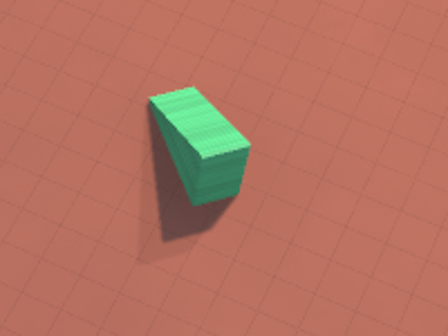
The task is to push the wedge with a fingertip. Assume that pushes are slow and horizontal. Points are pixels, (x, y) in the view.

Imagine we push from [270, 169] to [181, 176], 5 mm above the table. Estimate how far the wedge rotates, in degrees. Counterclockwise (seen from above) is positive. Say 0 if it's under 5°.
-51
